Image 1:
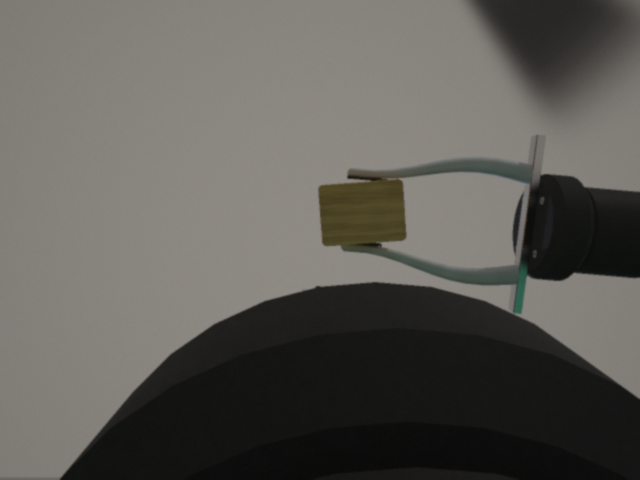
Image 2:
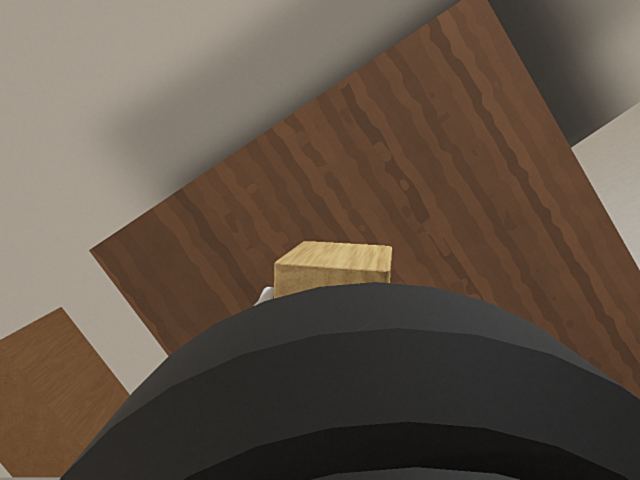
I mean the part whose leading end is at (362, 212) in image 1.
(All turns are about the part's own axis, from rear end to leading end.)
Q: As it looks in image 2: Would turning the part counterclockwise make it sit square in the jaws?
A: Yes

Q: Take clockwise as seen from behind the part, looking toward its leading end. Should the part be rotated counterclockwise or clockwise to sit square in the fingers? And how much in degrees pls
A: Counterclockwise, 9°

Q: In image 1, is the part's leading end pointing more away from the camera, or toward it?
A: Toward

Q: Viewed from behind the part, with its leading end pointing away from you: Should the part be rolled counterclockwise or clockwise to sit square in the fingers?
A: Counterclockwise
